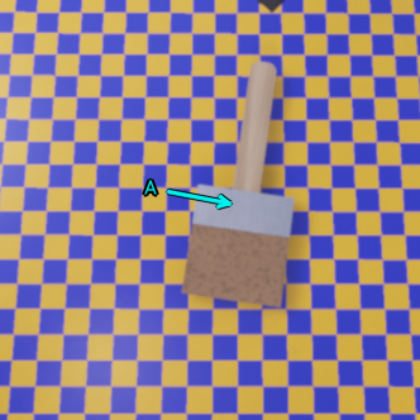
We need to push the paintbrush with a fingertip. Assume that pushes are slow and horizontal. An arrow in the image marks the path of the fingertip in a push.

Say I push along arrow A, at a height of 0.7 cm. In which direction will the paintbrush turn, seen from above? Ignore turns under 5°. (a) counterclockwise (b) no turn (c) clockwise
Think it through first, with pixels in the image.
The push goes from [168, 191] to [229, 203].
In the image, it goes mostly right.
The center of mass is at [244, 206].
The push's line passes through the center of mass.
Pushing right, through the center of mass, slides it with almost no turn.
Answer: b
